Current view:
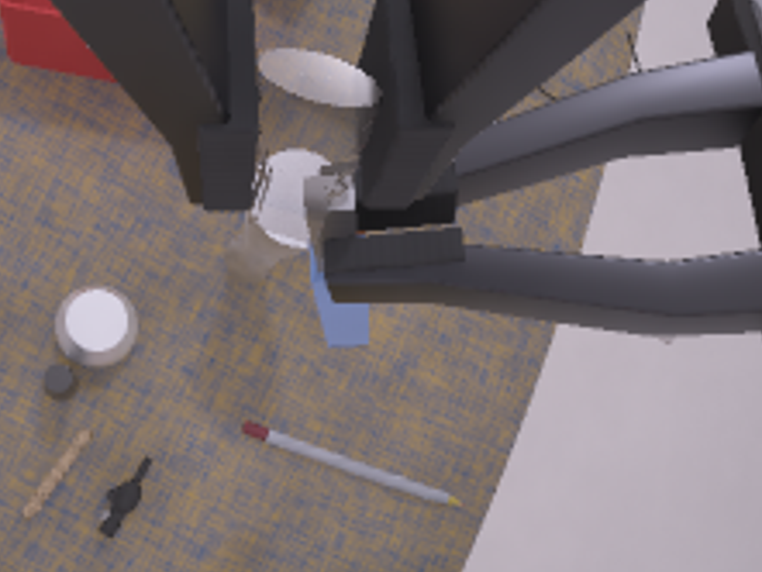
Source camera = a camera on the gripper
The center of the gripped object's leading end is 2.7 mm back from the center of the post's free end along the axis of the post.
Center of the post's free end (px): (328, 193)
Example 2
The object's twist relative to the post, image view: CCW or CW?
CW
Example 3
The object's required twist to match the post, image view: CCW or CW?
CCW
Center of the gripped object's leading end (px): (290, 209)
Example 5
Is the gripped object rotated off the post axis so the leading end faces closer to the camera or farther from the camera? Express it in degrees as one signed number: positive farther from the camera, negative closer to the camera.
2
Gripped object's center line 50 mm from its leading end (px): (311, 110)
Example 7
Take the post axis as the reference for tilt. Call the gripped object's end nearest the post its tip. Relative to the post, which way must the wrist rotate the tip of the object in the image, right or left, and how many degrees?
Right, 9 degrees
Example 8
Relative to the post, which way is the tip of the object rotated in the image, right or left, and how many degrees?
Left, 9 degrees
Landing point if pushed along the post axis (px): (291, 213)
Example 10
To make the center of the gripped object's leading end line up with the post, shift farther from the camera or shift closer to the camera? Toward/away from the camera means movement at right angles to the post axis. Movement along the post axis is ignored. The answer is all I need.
Farther
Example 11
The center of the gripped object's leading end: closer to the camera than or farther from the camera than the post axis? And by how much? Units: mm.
Closer, 3 mm
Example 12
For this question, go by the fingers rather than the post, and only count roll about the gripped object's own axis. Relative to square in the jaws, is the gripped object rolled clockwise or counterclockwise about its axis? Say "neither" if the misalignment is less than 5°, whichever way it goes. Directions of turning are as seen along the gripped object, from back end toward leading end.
Clockwise
